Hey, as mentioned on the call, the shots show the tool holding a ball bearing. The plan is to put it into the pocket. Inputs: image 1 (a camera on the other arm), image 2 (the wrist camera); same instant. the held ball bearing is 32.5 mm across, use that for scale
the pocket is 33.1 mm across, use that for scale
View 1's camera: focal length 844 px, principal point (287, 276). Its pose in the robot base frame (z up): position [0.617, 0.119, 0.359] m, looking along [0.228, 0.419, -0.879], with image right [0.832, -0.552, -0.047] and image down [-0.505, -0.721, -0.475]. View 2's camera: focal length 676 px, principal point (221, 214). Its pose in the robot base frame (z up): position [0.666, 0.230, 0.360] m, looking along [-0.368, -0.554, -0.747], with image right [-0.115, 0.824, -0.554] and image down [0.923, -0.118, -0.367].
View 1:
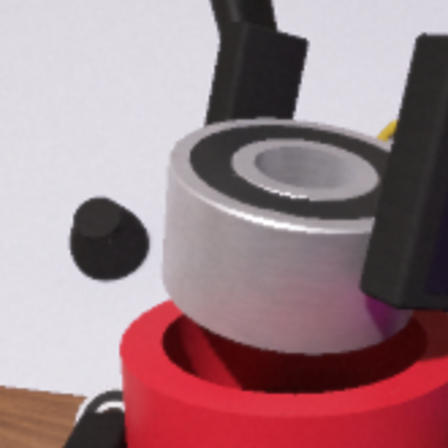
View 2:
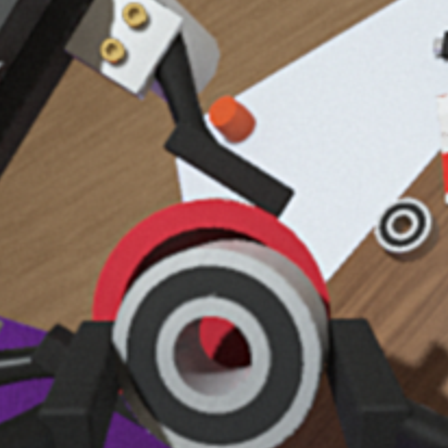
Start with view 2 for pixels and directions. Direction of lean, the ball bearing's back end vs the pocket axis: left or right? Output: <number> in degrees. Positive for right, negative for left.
-13

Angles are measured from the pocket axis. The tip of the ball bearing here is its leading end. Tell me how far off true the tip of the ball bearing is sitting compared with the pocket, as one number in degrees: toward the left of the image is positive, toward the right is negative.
-13°

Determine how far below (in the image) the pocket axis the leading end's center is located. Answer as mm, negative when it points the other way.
1.8

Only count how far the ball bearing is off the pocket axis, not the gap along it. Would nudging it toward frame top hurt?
No

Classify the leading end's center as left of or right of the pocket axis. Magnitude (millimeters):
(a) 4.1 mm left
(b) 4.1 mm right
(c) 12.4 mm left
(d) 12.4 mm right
b

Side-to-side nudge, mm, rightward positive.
-4.1 mm
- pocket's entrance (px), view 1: (294, 333)
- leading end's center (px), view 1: (289, 279)
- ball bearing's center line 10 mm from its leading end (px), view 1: (299, 209)
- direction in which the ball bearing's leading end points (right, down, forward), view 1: [-0.12, 0.86, 0.50]
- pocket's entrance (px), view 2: (211, 317)
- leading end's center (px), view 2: (234, 334)
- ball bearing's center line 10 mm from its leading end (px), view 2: (220, 347)
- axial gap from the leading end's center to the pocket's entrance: 5.8 mm
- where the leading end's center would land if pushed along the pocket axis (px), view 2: (233, 327)
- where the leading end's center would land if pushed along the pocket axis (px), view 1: (289, 320)
